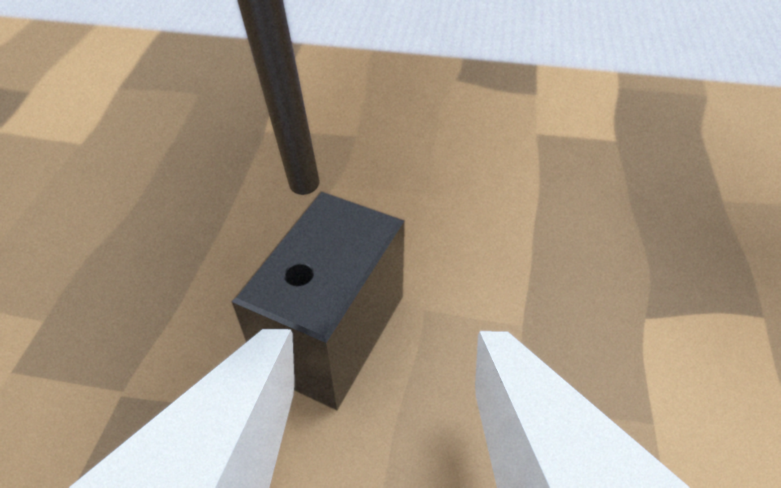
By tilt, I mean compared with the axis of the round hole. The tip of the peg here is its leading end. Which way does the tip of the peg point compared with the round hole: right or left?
Right

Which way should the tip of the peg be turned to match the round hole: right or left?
Left

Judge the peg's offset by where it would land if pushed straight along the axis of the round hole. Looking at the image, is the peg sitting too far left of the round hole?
No

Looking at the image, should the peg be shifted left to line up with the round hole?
Yes

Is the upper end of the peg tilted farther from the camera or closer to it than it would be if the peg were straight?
closer

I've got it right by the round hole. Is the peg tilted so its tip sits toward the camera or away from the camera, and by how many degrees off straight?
Tip away from the camera, 11°

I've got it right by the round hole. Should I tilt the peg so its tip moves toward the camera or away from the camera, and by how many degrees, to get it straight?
Tip toward the camera, 11°
